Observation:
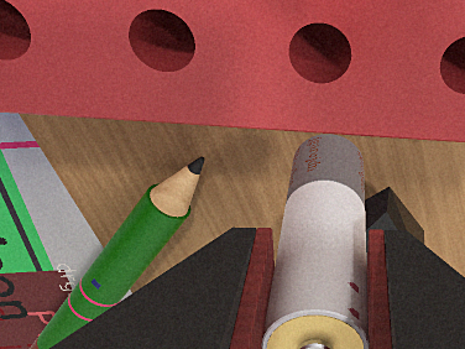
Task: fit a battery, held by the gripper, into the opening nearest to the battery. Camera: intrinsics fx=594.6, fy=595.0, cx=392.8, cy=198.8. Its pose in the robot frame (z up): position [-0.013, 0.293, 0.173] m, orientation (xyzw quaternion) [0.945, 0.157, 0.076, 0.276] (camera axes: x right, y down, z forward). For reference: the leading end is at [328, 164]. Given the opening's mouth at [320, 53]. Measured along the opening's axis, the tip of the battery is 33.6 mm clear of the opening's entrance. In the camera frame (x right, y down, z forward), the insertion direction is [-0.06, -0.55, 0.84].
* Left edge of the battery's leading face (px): [293, 160]
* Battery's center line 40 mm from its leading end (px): [319, 299]
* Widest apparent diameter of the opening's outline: 63 px
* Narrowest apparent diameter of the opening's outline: 60 px
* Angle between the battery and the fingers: 0°
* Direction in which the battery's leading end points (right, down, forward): [-0.06, -0.55, 0.84]
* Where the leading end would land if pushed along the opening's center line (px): [333, 98]
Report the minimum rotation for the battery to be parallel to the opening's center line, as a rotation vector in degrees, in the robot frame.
[0, 0, 0]
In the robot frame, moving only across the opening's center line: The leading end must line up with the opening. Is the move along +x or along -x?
-x
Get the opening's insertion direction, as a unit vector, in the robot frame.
[0.00, 0.00, -1.00]
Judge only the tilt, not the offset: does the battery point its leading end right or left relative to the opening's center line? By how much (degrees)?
0°
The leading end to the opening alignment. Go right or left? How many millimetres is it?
Left, 4.2 mm
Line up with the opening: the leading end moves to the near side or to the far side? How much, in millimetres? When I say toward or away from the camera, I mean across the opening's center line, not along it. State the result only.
Near side, 10.9 mm
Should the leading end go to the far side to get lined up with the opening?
No
